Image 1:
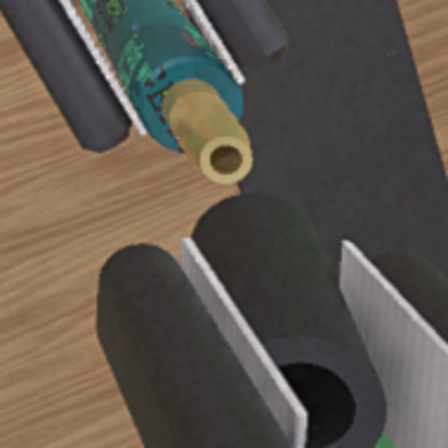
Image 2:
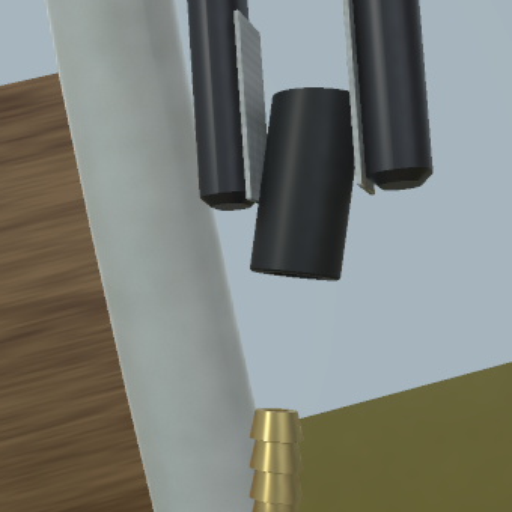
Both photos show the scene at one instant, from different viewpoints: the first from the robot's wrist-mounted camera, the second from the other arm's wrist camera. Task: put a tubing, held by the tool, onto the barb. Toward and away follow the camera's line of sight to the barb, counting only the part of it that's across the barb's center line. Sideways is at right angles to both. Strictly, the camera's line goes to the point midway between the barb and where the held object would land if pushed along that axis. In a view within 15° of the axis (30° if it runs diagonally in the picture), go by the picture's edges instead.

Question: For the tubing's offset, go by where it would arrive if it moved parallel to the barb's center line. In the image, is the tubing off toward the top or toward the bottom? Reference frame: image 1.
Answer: Bottom
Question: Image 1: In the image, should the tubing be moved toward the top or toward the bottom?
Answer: Top
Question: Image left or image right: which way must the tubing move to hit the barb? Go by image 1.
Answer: Image right
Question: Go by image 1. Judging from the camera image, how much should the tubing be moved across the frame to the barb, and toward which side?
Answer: 2.3 mm toward the right
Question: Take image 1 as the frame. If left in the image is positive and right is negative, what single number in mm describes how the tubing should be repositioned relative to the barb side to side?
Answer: -2.3 mm
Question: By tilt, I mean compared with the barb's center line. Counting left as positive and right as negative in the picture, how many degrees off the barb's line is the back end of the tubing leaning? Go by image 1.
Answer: 7°
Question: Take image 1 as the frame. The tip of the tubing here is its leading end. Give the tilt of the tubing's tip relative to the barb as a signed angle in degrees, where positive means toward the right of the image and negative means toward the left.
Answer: +7°
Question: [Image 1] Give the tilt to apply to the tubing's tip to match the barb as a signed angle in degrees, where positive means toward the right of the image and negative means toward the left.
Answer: -7°
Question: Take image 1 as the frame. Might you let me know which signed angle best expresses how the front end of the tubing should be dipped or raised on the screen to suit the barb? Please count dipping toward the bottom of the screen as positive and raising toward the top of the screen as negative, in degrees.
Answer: +2°
